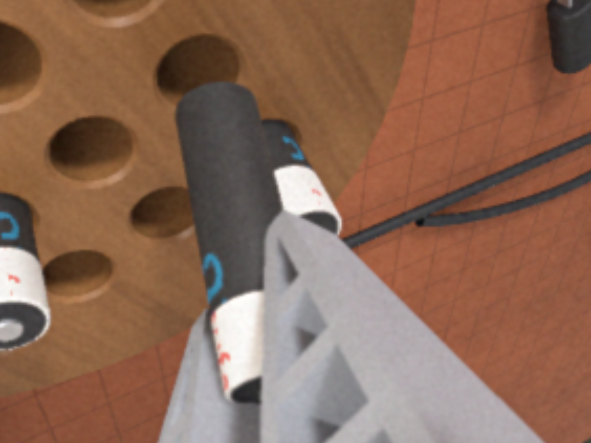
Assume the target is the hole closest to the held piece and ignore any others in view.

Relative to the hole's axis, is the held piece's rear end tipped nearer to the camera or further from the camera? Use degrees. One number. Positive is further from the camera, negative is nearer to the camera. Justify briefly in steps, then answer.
If it were straight, the held piece would be seen about 41° from end-on
It's seen about 50° from end-on
Its rear end leans 50 - 41 = 9° further from the camera, so its tip points nearer to the camera
Answer: 9
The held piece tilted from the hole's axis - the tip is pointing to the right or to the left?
right
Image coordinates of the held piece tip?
[215, 109]
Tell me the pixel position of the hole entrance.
[200, 77]
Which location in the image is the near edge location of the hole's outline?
[184, 44]
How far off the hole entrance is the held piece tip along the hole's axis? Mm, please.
8.3 mm
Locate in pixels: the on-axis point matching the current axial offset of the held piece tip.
[214, 105]
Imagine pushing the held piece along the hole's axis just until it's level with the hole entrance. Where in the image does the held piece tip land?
[202, 81]
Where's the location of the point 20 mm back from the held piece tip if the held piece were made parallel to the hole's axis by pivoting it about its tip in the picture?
[253, 188]
